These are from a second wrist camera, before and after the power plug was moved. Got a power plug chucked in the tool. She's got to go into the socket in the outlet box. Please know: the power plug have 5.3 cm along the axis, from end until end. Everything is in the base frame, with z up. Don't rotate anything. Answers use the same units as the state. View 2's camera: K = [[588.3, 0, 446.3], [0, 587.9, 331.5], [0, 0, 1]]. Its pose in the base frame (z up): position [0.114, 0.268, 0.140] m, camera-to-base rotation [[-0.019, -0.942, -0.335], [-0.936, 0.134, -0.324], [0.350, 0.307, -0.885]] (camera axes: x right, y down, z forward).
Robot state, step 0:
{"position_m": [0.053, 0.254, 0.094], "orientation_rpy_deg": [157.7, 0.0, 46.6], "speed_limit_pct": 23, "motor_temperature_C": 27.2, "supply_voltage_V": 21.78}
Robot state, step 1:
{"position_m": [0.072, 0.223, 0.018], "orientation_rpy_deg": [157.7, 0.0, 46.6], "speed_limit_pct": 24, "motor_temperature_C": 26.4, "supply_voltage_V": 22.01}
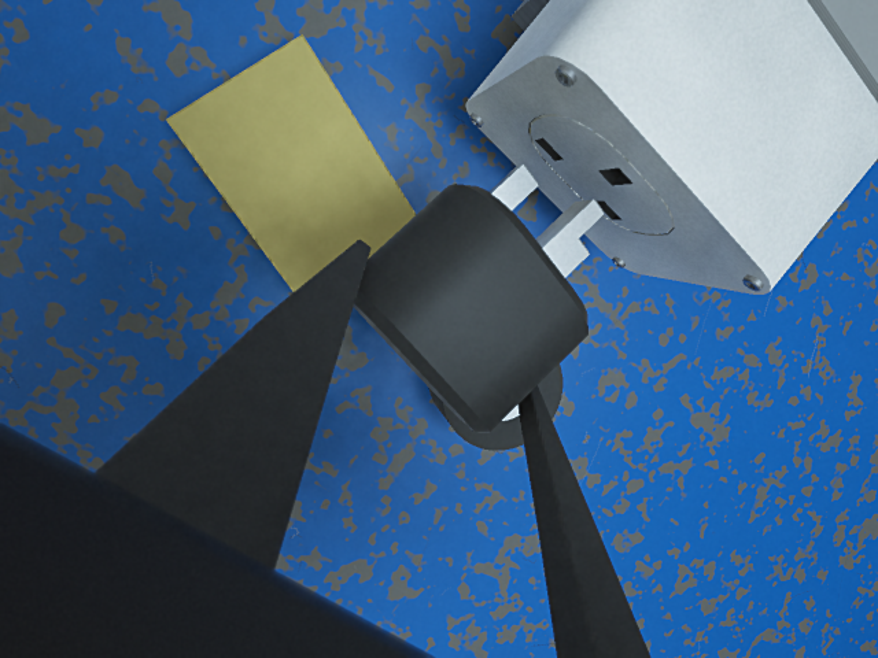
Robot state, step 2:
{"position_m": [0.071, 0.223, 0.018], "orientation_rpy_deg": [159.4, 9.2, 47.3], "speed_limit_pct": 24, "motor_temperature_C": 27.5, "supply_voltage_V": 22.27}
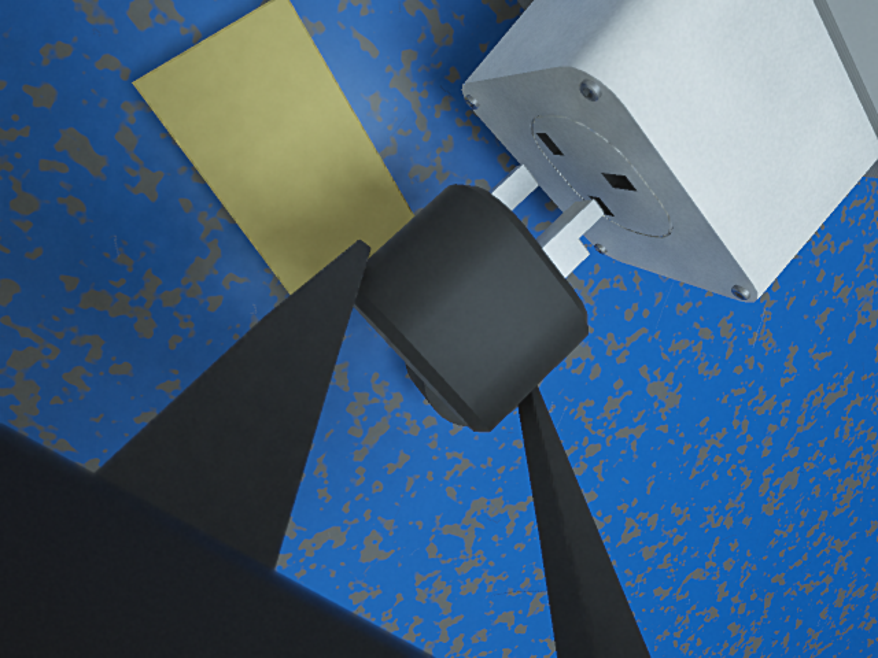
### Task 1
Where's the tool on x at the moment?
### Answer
0.071 m
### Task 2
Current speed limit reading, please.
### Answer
24%
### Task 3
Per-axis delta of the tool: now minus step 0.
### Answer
[0.018, -0.031, -0.076]
